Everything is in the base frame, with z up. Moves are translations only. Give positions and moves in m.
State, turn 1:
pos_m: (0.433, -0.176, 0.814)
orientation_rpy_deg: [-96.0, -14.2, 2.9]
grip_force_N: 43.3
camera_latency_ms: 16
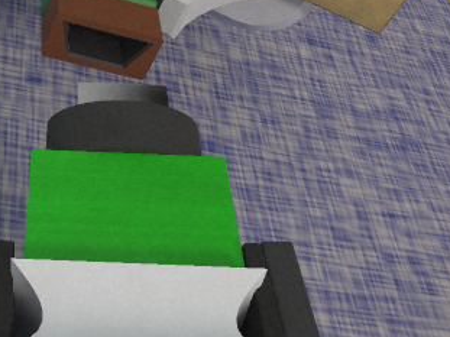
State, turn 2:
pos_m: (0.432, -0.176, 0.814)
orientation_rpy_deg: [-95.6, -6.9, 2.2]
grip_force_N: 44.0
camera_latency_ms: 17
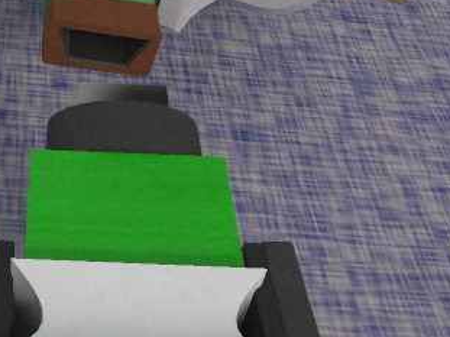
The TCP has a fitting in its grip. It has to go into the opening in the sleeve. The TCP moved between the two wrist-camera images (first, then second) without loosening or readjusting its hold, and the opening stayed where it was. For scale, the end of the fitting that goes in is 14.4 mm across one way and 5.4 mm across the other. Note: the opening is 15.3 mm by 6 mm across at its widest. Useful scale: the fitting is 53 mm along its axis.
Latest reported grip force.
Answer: 44.0 N
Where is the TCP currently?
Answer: (0.432, -0.176, 0.814)
